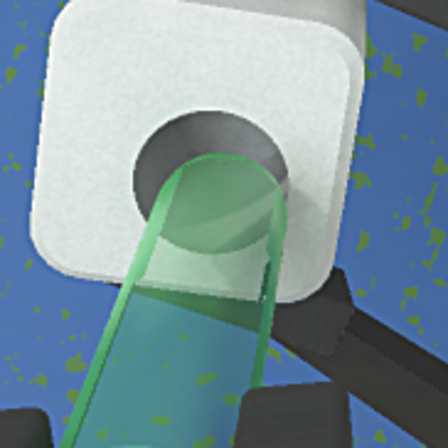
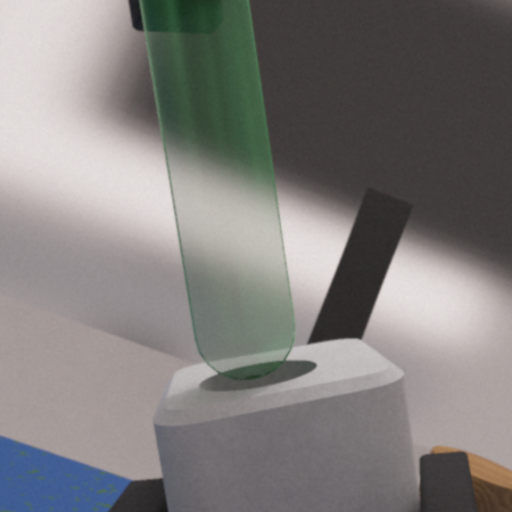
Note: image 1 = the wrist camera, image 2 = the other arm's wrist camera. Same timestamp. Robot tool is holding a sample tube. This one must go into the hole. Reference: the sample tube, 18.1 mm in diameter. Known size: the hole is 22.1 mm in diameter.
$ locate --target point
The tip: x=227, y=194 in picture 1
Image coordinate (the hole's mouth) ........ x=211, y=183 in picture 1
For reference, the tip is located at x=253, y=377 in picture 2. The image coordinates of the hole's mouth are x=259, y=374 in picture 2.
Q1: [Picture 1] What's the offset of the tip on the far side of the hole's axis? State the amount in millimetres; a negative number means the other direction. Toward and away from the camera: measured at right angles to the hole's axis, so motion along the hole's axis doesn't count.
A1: 0.9
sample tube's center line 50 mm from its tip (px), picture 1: x=179, y=369
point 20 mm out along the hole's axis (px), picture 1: x=193, y=241
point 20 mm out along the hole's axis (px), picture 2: x=243, y=271
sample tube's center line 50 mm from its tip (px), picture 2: x=211, y=107
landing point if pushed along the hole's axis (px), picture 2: x=253, y=378
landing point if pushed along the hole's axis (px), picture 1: x=227, y=193

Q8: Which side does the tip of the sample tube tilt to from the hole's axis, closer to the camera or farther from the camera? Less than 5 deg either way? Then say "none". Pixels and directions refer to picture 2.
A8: none
